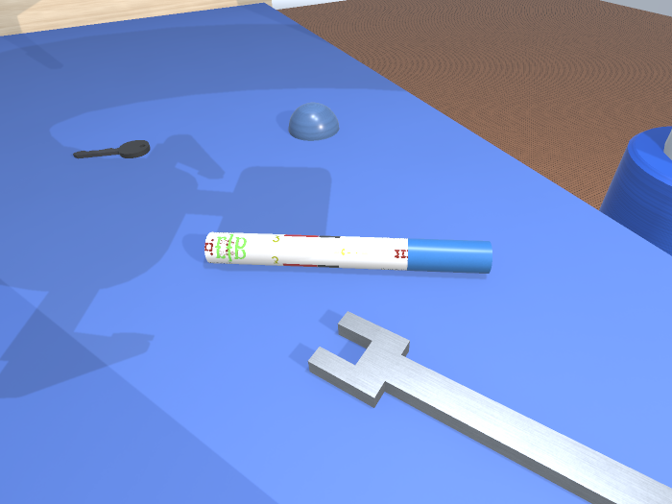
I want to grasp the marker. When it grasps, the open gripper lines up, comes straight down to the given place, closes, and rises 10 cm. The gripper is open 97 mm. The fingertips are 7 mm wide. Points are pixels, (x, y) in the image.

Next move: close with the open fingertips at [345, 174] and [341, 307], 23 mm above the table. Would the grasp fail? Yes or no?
Yes
